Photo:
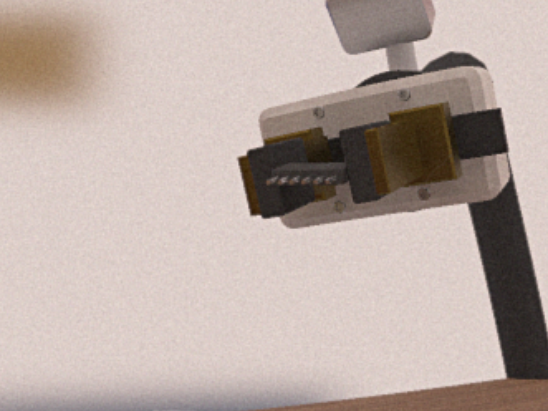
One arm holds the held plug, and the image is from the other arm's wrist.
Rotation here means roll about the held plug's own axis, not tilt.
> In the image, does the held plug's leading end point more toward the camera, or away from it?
Toward
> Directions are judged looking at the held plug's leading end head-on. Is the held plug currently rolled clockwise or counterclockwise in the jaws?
Clockwise
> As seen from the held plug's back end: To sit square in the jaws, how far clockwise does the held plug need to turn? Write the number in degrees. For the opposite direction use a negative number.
10
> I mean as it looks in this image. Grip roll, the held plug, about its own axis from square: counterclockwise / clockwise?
Clockwise
